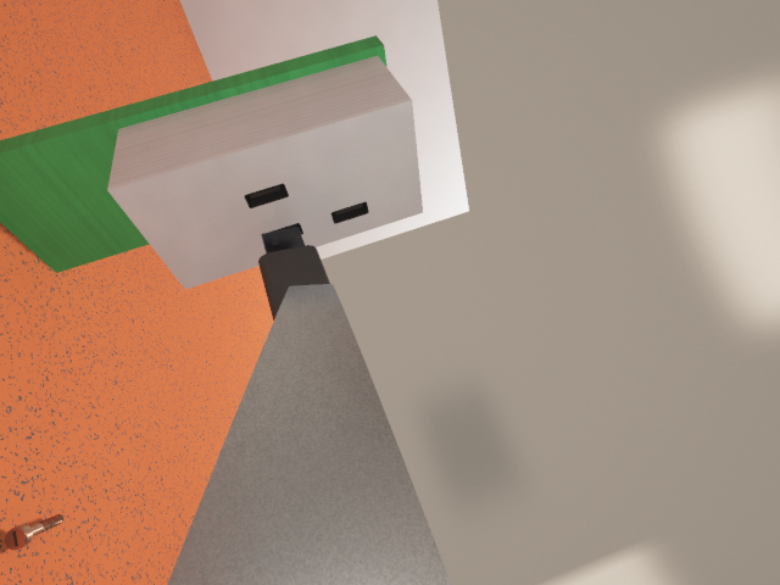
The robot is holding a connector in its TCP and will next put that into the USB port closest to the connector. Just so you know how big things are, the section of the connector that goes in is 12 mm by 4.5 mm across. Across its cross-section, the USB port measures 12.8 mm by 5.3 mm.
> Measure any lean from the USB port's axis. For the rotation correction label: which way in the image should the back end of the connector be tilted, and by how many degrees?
Left, 3.1°

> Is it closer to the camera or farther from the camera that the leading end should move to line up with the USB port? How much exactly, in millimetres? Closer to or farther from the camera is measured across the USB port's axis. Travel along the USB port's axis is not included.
farther, 3 mm

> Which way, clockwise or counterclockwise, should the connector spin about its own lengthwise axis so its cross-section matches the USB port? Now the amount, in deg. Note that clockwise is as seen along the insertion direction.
counterclockwise, 11.3 degrees

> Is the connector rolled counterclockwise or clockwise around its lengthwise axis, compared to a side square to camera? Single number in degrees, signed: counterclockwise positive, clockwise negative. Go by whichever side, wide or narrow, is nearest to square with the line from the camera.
-6.5

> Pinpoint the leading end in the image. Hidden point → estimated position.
(280, 235)

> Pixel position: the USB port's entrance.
(283, 234)

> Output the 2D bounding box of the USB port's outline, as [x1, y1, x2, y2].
[262, 222, 303, 245]

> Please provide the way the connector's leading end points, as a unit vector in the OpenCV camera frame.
[-0.36, -0.71, 0.61]

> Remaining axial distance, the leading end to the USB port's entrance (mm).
4 mm

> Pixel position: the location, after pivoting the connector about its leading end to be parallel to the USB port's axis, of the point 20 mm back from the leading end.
(290, 277)

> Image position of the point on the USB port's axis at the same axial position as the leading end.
(285, 241)

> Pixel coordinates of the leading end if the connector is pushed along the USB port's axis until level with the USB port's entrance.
(279, 227)
